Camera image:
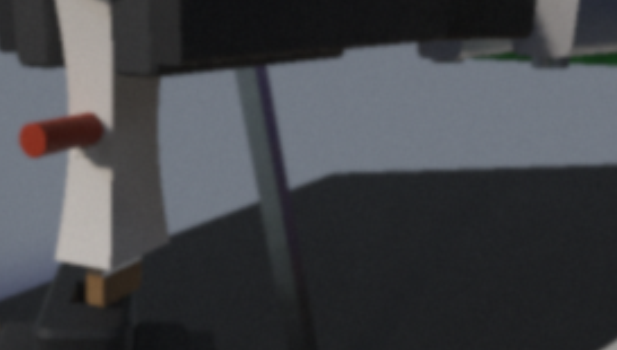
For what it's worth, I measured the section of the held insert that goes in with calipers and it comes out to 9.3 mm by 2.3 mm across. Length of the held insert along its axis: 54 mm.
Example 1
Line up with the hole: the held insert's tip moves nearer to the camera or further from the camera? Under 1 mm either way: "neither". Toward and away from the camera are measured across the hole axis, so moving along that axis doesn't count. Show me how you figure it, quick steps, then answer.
Tip at (114, 295), hole at (85, 290)
Gap along the axis ≈ 0.2 mm
Pushed straight in, it lands at (114, 297)
Its miss has a component of 7.5 px nearer to the camera
Scale that way ≈ 2.44 px/mm
Offset = 7.5 / 2.44 = 3.1 mm
So: further

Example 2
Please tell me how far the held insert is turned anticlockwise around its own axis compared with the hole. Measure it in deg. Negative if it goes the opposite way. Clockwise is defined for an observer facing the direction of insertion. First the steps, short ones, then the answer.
Across its tip, its midline runs from (107, 294) to (122, 297)
Matched to the hole, that would run from (106, 295) to (123, 295)
So it's rolled about 28° clockwise
So: -28

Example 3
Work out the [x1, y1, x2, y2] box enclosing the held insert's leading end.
[88, 285, 139, 306]

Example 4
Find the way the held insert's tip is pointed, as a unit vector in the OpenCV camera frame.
[-0.03, 0.92, 0.40]

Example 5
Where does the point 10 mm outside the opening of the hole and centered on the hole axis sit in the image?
(82, 214)

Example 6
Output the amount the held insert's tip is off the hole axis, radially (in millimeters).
4.8
